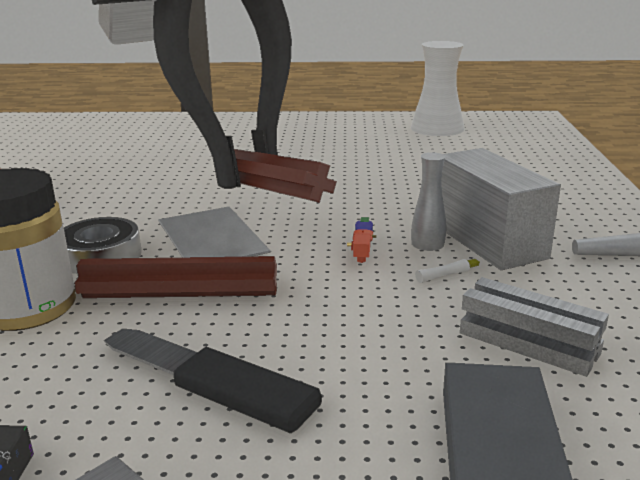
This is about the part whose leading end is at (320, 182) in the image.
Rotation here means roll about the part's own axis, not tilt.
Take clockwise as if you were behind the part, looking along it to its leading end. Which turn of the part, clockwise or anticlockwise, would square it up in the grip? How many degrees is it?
27.2° clockwise

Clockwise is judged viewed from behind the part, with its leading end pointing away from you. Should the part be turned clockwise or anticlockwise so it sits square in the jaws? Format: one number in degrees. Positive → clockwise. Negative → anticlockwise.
27.2

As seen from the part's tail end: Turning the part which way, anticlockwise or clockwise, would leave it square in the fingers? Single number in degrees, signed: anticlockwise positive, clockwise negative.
-27.2

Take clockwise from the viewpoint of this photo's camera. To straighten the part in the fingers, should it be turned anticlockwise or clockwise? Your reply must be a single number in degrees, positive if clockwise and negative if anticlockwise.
-27.2
